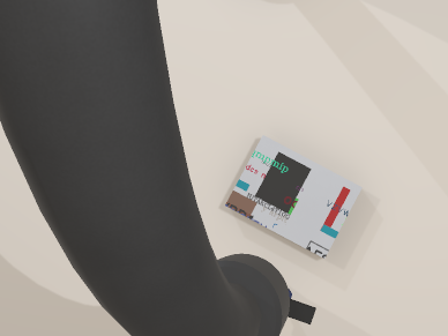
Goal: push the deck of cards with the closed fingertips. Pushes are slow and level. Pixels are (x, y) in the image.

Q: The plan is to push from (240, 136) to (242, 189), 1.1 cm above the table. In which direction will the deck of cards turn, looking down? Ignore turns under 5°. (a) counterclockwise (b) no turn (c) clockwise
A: a
